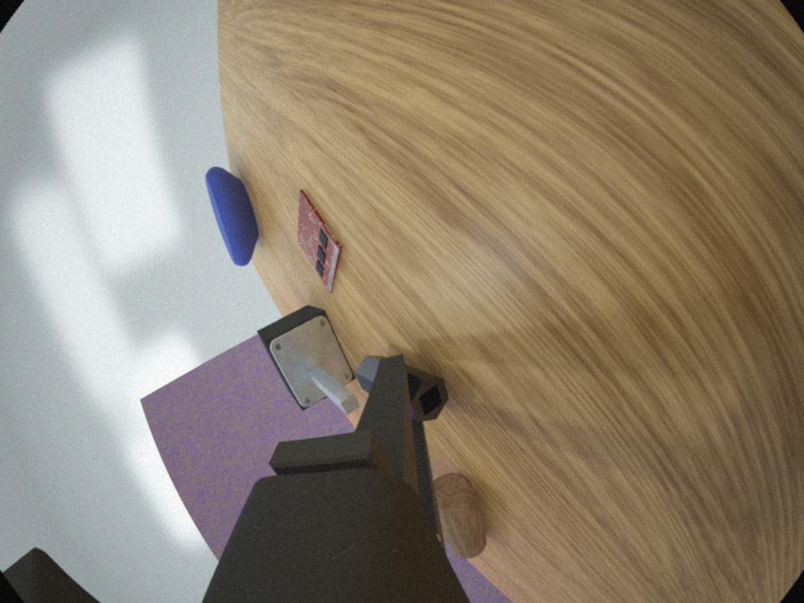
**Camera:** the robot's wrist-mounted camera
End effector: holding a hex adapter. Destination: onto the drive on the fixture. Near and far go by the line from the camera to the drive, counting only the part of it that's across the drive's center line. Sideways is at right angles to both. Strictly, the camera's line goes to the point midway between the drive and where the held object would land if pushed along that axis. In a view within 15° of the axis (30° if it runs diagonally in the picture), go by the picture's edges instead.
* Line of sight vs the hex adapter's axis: 34 degrees
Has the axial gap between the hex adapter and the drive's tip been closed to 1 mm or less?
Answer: No
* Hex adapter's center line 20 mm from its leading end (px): (394, 383)
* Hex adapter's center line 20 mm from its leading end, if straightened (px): (393, 383)
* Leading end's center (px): (372, 372)
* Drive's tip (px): (350, 404)
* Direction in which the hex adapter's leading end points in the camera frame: [-0.58, -0.06, 0.81]
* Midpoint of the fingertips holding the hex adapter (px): (402, 386)
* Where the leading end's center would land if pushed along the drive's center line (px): (362, 366)
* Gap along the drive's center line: 11.6 mm
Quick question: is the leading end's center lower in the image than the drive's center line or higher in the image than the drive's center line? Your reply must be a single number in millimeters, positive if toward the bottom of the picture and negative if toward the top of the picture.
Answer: -21.0
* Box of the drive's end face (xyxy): [340, 393, 360, 415]
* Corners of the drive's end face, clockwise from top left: (340, 402), (354, 393), (360, 406), (347, 415)
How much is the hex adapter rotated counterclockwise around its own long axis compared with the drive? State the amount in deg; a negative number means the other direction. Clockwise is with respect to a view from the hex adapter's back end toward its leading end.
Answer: -3
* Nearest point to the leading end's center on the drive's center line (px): (360, 412)
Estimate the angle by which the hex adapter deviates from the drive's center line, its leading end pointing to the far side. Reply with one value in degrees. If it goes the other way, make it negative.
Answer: 0
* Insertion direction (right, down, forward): [-0.56, -0.08, 0.82]
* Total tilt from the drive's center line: 2 degrees
